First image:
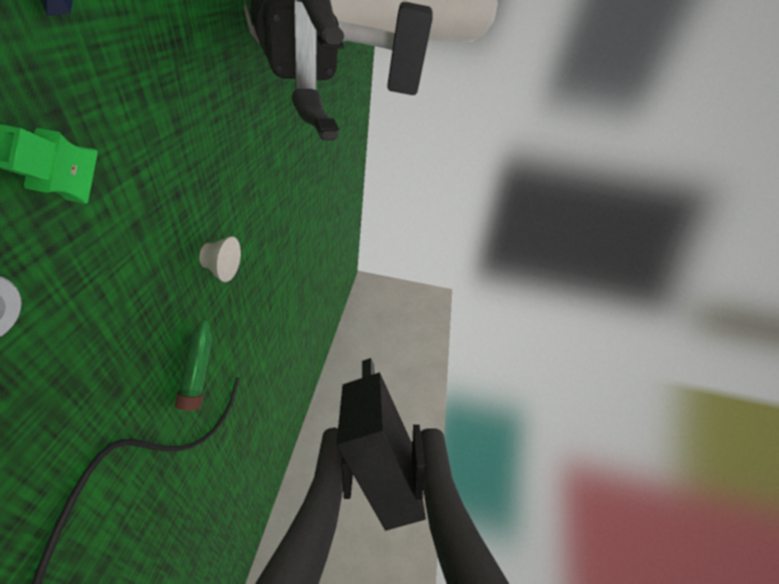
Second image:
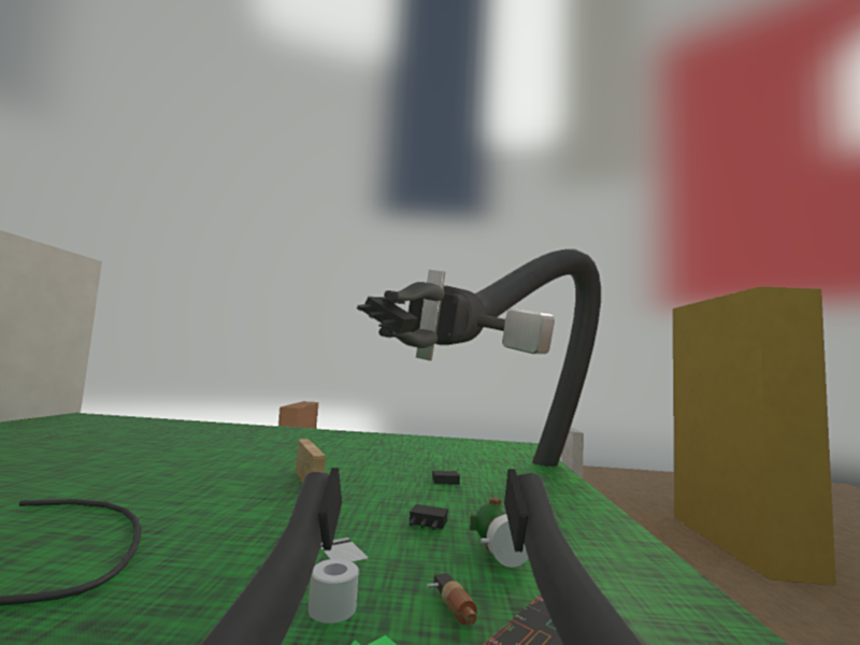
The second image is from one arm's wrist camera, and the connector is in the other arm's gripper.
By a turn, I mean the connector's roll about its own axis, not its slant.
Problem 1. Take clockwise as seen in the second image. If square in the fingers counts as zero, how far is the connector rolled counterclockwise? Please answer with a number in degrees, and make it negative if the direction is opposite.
-20
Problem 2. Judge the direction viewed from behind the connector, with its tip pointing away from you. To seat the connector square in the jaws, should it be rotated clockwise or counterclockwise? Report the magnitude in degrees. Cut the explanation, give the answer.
Clockwise, 20°
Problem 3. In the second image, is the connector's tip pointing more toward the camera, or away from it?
Toward
